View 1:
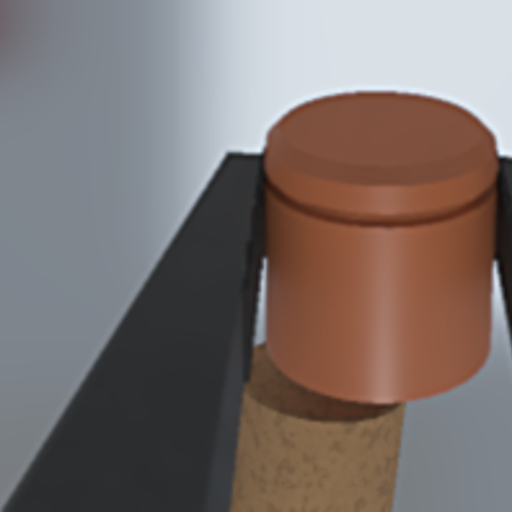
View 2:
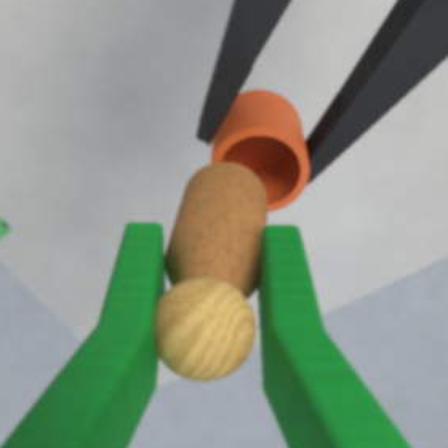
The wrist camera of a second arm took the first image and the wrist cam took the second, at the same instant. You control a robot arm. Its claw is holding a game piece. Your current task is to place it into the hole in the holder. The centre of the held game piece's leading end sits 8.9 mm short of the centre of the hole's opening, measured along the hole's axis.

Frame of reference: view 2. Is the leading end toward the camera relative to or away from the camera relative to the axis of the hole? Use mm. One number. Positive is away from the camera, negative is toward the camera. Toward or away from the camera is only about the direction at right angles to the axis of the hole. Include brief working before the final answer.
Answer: View 2: leading end at (225, 200), hole at (259, 171)
View 1: leading end at (321, 373), hole at (378, 336)
Let g be the gap along the axis, d the offset away from view 2's camera, and s the offset to the right in view 2
s ≈ -8.9 mm
In view 2 it looks 6.6 mm out along the axis: 0.51 g + 0.86 d + 0.04 s = 6.6
In view 1 it looks 4.4 mm out along the axis: 0.86 g - 0.46 d + 0.21 s = 4.4
Solving: g = 8.8 mm, d = 2.9 mm
Answer: 2.9
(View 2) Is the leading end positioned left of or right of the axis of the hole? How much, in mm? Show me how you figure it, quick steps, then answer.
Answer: Leading end at (225, 200), hole at (259, 171)
Gap along the axis ≈ 8.9 mm
Pushed straight in, it lands at (226, 181)
Its miss has a component of 33.9 px left
Scale that way ≈ 3.81 px/mm
Offset = 33.9 / 3.81 = 8.9 mm
Answer: left, 8.9 mm
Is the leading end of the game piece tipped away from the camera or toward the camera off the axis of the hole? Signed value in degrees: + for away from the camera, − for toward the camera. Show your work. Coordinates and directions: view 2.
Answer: If it were straight, the game piece would be seen about 33° from end-on
It's seen about 25° from end-on
Its back end leans 33 - 25 = 8° toward the camera, so its leading end points away from the camera
Answer: 8
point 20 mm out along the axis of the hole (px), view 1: (375, 491)
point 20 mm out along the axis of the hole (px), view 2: (262, 214)
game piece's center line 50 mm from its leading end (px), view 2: (205, 314)
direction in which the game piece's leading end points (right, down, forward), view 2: [0.09, -0.48, 0.87]
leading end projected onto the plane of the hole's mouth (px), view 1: (322, 306)
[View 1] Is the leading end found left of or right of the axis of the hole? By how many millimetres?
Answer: left, 6.7 mm
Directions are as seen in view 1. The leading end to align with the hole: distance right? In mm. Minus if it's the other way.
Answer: 6.7
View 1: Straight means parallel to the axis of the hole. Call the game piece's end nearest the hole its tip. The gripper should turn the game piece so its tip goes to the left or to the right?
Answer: So the tip goes to the left.
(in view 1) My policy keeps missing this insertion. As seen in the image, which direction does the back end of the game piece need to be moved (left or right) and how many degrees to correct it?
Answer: Right, 6 degrees
